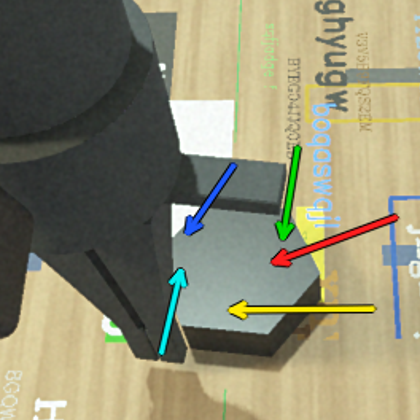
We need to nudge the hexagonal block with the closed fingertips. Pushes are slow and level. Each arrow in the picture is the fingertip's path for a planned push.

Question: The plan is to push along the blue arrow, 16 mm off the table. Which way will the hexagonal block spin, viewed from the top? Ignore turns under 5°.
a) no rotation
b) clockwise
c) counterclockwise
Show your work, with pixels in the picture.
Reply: The push goes from (233, 165) to (187, 232).
In the picture, it goes mostly down.
The center of mass is at (239, 278). Projected to the push's height, it's at (238, 273).
The push's line passes left of the center of mass.
Pushing down, left of the center of mass, turns it counterclockwise.
Answer: c
